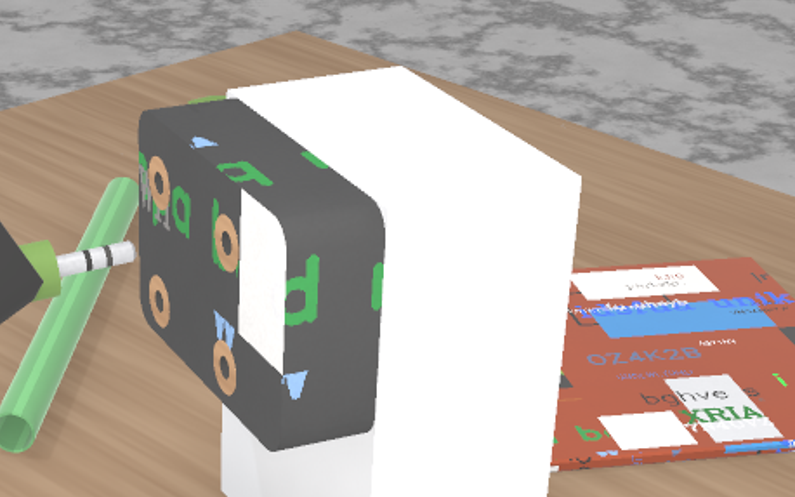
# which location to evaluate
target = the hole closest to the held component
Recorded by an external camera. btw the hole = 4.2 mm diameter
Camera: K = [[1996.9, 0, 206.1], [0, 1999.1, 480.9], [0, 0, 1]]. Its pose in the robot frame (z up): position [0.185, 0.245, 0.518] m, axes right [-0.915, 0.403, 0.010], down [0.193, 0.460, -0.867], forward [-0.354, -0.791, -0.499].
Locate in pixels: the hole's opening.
(226,243)
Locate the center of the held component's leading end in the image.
(133,250)
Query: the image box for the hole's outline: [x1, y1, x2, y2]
[221, 230, 231, 255]
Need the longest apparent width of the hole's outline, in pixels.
25 px
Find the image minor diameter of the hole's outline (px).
10 px
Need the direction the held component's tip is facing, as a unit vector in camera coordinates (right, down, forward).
[0.94, -0.23, 0.25]
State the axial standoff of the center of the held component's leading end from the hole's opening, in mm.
17.0 mm
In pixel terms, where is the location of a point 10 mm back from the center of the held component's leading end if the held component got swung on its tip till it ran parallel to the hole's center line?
(77,259)
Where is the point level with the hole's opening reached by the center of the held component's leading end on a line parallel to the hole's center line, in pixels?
(226,235)
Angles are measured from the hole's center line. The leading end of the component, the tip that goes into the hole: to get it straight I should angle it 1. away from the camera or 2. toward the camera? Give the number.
1
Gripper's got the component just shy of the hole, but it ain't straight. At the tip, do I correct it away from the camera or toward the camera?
Away
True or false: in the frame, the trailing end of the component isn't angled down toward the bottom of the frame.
False
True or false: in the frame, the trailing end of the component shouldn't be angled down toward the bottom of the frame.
True
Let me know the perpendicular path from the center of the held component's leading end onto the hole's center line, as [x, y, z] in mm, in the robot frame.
[0.0, 0.0, -1.5]
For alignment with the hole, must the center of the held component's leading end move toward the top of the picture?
No
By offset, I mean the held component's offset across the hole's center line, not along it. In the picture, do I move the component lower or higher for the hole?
Move it lower in the picture.
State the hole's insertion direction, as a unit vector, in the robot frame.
[-1.00, 0.00, 0.00]
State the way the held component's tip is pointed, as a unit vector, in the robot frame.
[-0.99, 0.08, 0.09]
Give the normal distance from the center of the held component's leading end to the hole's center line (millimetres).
1.5 mm
